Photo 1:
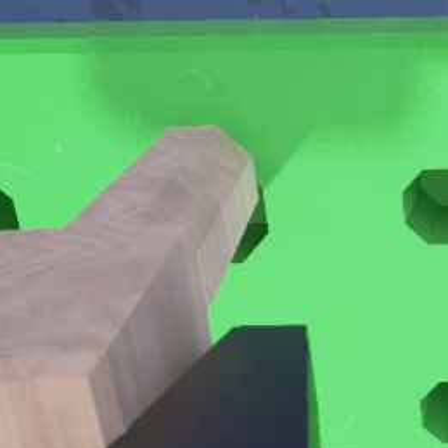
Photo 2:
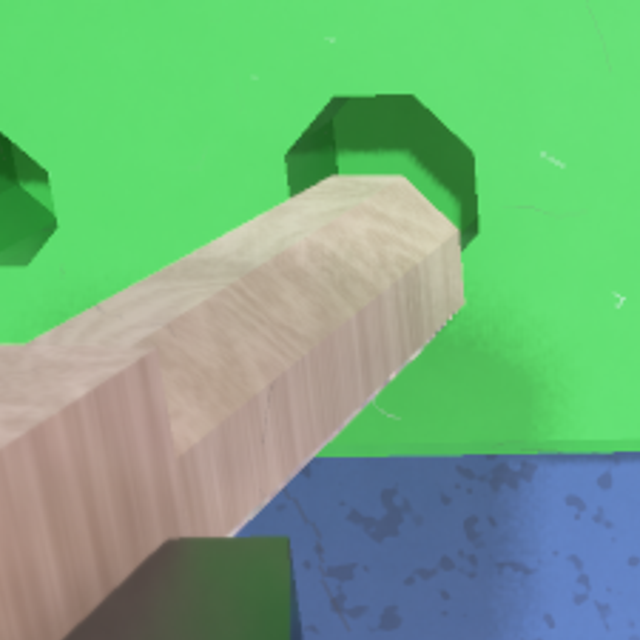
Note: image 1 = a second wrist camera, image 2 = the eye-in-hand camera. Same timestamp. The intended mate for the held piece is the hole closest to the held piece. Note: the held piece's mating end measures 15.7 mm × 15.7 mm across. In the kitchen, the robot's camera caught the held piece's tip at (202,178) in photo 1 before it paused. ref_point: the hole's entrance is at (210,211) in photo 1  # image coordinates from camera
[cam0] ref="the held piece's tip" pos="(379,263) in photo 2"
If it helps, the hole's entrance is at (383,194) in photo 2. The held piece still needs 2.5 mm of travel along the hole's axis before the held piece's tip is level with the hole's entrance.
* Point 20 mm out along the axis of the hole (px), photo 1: (167,250)
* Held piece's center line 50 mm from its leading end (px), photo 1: (127,284)
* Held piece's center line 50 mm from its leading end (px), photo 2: (147,438)
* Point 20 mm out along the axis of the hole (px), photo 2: (343,239)
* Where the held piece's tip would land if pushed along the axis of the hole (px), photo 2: (384,257)
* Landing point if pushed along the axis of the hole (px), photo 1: (207,174)

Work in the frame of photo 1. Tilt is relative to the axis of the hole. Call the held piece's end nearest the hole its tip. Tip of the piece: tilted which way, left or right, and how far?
8° to the left

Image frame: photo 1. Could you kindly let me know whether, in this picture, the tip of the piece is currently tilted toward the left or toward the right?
The tip is tilted toward the left.

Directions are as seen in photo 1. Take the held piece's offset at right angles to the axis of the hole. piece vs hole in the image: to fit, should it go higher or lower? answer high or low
low

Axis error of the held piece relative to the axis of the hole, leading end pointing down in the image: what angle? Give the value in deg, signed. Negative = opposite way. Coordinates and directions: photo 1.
0
